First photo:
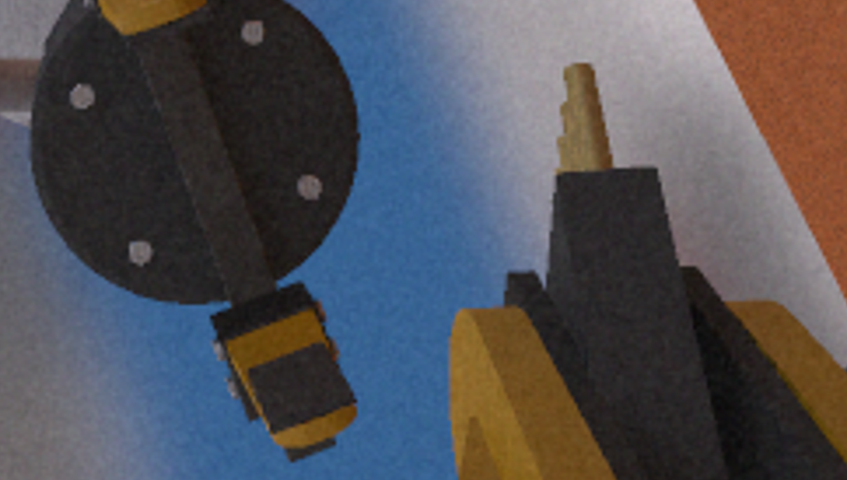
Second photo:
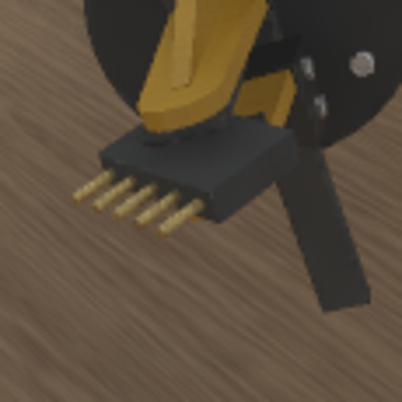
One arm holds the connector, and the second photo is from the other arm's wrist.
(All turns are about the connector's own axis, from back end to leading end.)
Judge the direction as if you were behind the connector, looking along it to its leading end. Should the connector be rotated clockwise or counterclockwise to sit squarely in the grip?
clockwise
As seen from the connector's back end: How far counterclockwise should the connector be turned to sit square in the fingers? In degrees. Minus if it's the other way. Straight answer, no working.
-9
